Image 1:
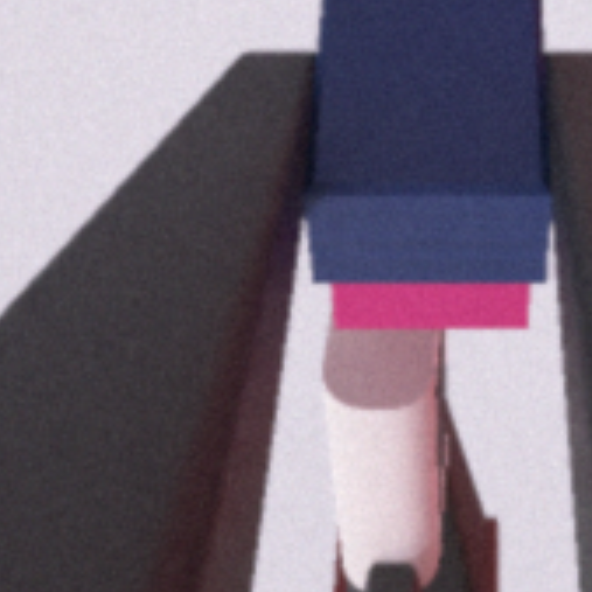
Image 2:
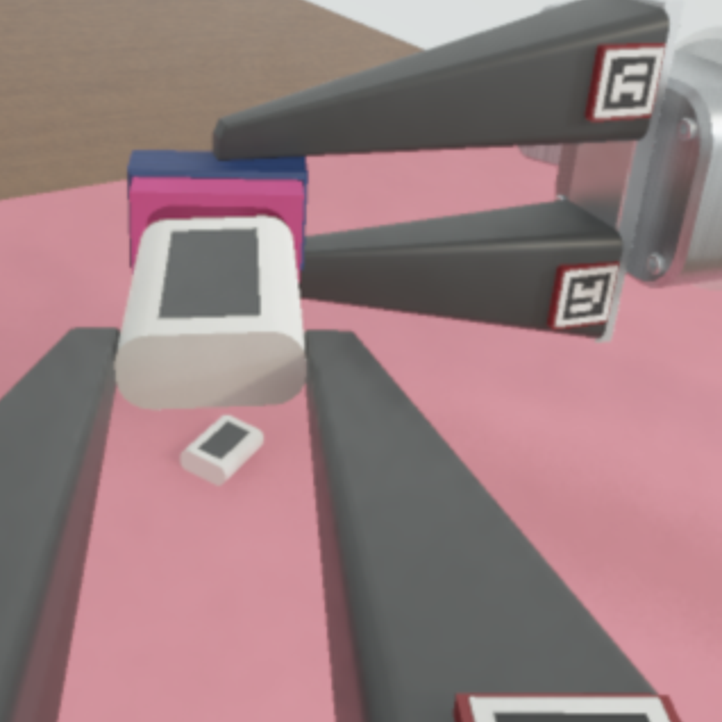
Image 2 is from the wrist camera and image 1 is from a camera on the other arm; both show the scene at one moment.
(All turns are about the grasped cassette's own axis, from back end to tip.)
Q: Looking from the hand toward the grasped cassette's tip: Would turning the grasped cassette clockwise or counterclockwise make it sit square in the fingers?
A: Clockwise

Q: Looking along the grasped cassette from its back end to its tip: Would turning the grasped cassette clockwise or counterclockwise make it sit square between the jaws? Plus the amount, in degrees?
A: Clockwise, 3 degrees

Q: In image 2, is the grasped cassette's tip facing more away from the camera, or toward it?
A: Away

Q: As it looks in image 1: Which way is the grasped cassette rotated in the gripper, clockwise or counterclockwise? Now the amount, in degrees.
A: Clockwise, 3 degrees

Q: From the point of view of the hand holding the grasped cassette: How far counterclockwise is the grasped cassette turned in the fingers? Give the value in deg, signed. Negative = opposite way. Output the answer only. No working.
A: 3
